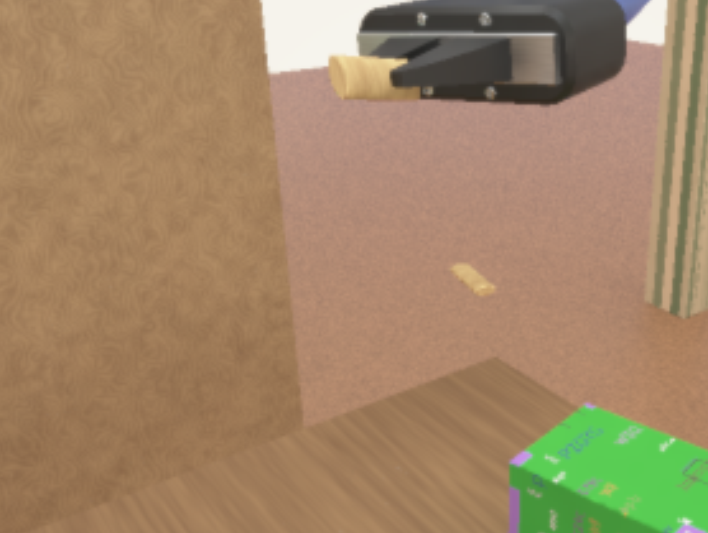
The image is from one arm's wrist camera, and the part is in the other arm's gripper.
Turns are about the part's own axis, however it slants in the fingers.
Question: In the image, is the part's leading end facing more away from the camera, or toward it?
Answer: toward
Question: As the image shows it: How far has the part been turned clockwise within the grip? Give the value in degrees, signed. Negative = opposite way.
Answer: -21
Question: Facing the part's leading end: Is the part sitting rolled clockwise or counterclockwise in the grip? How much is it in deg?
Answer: 21° counterclockwise
